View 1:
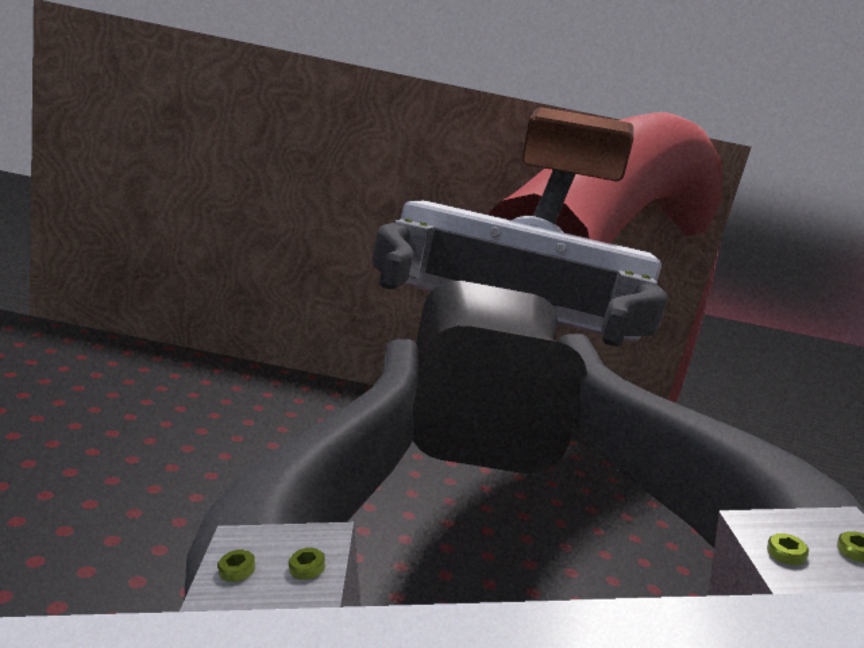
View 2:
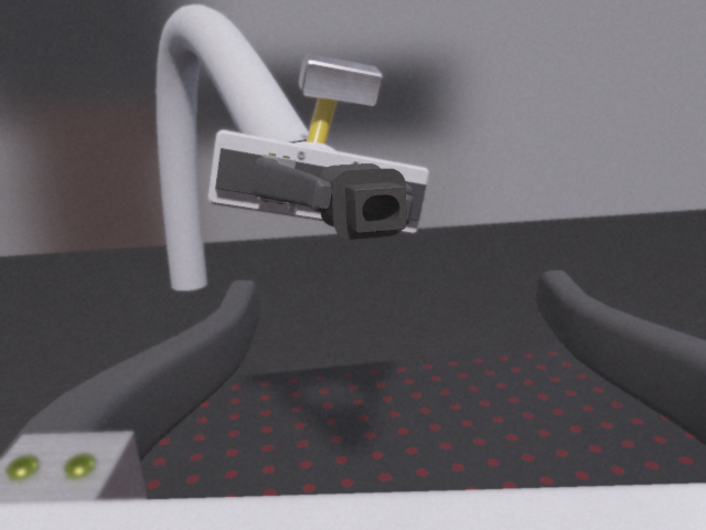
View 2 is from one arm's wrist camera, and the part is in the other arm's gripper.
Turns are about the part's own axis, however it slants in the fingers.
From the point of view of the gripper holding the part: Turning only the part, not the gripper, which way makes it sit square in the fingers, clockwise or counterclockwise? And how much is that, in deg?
Counterclockwise, 13 deg

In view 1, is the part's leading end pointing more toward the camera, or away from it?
Away

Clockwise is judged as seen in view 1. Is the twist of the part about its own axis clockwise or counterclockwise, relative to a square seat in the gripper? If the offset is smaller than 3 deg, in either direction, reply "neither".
Clockwise
